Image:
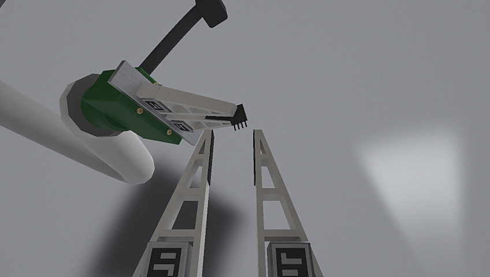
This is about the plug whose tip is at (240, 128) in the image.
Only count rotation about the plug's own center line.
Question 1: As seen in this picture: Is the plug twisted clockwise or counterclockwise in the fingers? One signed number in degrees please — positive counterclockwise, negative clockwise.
-12.2
